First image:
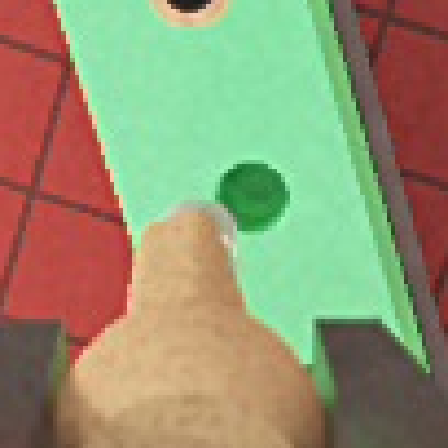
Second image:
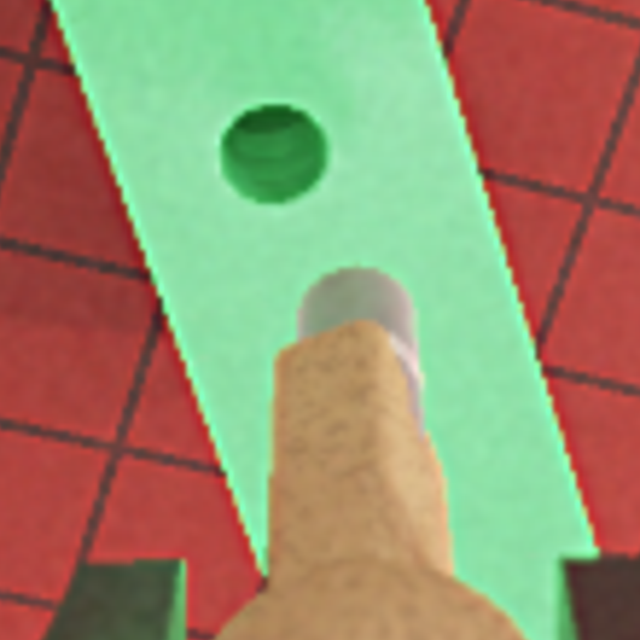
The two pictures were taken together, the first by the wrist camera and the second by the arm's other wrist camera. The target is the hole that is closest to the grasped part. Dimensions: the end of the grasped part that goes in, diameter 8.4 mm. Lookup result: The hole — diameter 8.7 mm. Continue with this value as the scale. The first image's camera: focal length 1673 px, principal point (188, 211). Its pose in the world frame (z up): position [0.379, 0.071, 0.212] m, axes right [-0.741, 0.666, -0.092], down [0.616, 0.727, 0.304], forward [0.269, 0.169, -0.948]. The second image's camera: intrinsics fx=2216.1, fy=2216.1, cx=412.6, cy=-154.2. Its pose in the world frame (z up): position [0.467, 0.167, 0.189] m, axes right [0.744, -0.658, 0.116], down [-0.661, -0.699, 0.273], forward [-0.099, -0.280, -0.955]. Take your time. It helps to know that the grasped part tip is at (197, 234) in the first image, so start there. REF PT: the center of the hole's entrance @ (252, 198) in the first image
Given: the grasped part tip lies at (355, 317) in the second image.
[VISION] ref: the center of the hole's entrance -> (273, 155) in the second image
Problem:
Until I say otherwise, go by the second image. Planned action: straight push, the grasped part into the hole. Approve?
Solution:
Not yet. Tilt the grasped part's back end 4.3 deg to the right, pivoting on its leading end. Move the grasped part 4.1 mm to the left and 3.5 mm toward the viewer. Then guide it straight in.
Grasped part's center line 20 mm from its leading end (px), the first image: (194, 303)
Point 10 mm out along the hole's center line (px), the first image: (247, 225)
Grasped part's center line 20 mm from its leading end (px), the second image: (361, 471)
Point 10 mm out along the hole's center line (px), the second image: (280, 209)
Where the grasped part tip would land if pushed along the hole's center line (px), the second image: (330, 186)
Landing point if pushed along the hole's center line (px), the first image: (213, 173)
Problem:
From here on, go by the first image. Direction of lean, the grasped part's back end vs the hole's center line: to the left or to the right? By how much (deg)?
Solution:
Right, 4.2 deg
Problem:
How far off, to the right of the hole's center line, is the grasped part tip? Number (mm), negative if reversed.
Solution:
-5.1
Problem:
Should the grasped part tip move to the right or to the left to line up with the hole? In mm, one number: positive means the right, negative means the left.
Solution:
5.1
